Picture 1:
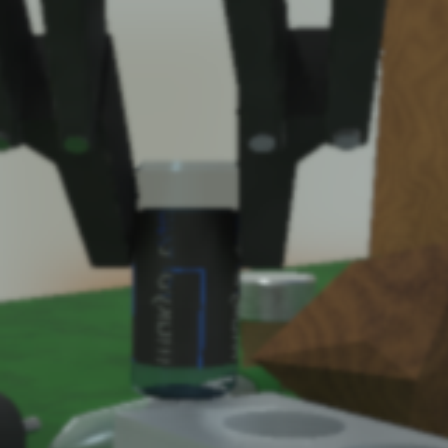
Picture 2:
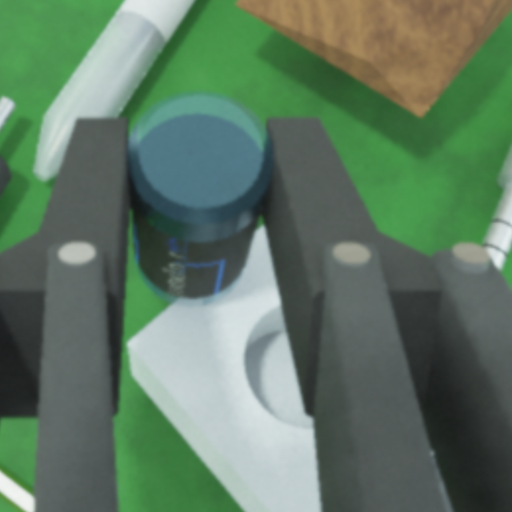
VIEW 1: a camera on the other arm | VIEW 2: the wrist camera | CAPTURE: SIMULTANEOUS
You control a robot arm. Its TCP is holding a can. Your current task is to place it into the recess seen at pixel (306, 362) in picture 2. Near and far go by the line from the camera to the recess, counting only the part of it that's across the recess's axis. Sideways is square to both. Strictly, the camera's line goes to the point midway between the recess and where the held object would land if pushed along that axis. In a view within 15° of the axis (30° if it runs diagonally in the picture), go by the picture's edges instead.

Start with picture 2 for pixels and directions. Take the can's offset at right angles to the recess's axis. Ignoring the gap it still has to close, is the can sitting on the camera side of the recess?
No
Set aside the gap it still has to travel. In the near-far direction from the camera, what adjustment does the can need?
Move it nearer the camera.
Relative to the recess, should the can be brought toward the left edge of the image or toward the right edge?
It should be brought toward the right edge.
